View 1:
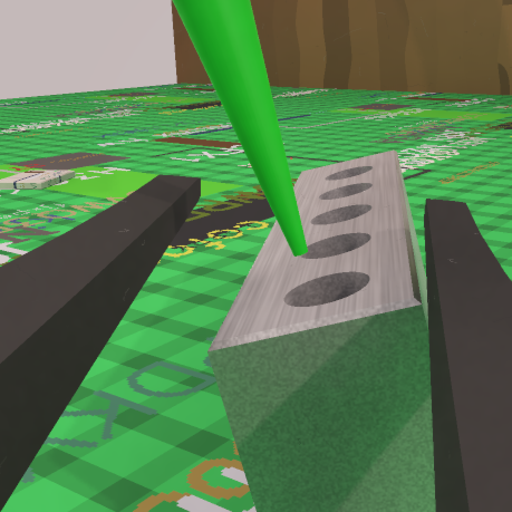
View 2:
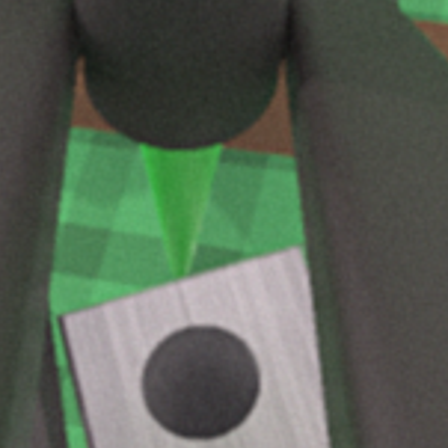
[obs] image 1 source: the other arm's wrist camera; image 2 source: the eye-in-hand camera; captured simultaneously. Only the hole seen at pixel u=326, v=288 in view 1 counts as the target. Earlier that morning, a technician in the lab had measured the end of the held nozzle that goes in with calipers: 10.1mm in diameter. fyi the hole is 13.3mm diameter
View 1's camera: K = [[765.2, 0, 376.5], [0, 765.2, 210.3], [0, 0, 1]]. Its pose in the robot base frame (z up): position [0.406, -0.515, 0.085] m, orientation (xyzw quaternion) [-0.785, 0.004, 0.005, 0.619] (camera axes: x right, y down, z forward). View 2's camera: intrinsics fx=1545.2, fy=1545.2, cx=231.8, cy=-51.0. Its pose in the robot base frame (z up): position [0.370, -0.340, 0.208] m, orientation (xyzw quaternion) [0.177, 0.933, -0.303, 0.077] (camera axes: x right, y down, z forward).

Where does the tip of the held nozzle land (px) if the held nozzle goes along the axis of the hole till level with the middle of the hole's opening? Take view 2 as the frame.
(185, 303)

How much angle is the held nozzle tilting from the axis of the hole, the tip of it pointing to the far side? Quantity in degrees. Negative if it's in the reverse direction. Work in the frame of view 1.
-1.4

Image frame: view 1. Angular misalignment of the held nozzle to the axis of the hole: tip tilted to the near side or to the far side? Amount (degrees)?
near side, 1.4 degrees

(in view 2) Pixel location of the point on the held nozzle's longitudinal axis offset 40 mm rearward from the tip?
(181, 66)

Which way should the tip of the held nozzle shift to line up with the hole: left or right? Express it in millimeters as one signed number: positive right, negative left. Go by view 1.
+2.3

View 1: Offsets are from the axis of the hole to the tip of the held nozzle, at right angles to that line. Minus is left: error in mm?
-2.3 mm

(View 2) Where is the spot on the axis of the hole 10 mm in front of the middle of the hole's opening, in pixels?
(195, 344)

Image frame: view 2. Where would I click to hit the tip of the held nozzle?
(180, 269)

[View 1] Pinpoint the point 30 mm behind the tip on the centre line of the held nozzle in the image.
(225, 37)

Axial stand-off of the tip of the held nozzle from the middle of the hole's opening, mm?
8.7 mm

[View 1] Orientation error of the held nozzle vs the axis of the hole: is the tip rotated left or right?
right

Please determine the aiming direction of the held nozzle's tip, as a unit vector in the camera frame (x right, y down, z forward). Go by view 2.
[-0.03, 0.61, 0.79]

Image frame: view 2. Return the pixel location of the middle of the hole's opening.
(201, 381)

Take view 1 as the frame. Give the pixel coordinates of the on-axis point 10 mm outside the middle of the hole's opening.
(310, 225)

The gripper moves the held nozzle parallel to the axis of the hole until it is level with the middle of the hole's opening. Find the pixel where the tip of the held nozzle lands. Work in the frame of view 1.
(316, 312)

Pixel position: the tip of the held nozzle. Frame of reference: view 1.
(300, 253)

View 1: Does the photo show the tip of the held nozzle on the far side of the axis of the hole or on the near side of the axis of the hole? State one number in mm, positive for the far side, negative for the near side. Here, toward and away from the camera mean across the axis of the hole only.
-9.1
